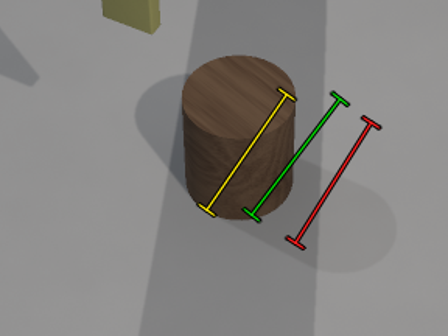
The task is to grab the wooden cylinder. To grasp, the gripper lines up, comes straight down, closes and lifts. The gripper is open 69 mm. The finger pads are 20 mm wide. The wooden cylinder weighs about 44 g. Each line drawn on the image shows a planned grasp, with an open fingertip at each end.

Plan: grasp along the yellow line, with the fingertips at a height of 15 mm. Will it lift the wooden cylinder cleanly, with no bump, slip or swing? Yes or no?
Yes
